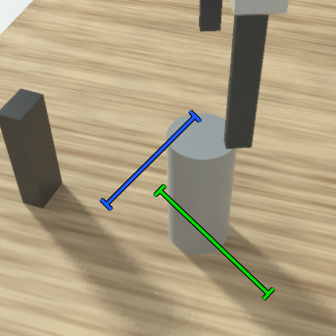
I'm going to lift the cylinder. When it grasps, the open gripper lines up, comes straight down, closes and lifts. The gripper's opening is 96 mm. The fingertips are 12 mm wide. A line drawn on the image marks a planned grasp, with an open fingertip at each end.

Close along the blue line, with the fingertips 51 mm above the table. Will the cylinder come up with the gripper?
No
